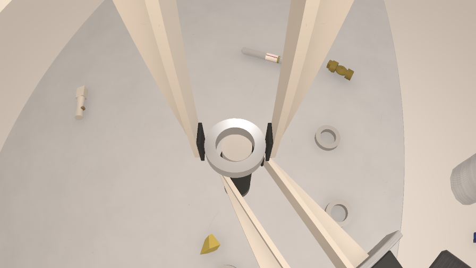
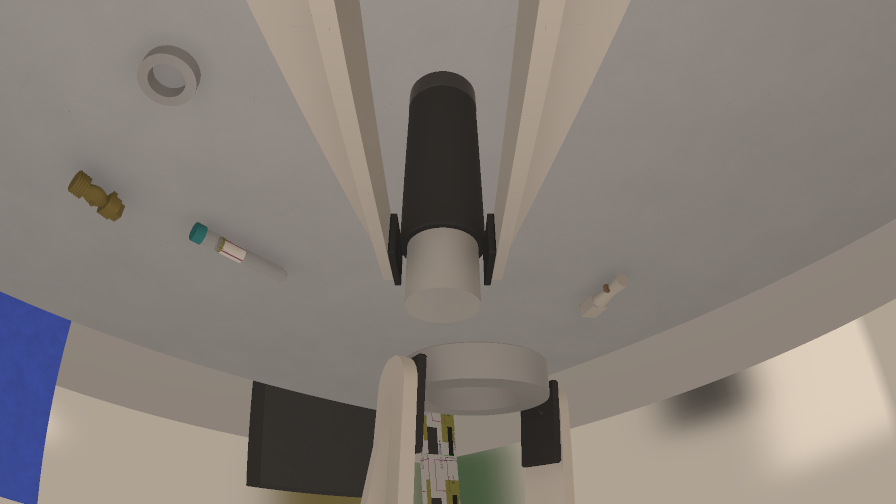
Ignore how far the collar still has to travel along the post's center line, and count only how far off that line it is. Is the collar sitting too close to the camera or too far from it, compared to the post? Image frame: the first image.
Too close
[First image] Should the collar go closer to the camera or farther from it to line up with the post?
Farther
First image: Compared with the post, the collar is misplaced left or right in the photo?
Left
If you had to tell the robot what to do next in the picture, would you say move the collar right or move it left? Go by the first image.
I'd say move it right.
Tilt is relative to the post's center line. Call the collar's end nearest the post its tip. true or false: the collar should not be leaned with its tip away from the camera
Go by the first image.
false
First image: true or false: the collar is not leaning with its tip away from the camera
true
